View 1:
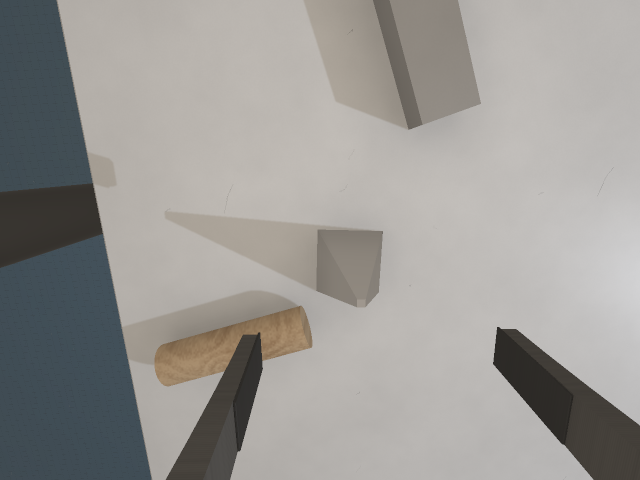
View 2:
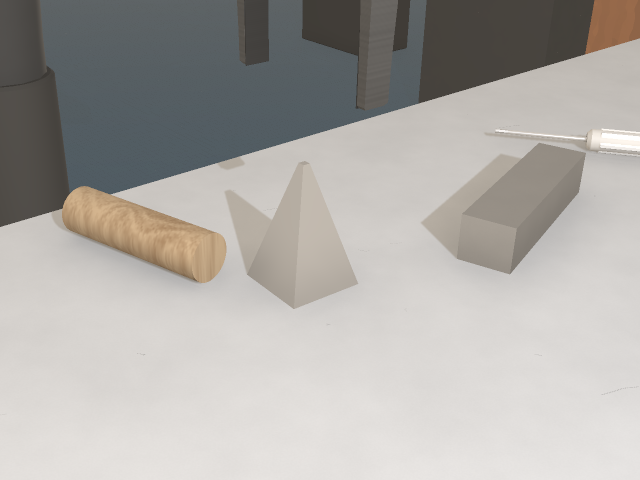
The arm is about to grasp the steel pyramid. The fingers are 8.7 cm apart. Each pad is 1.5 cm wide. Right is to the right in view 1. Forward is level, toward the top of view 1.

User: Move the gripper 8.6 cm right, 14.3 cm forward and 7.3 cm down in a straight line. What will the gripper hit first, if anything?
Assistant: Nothing
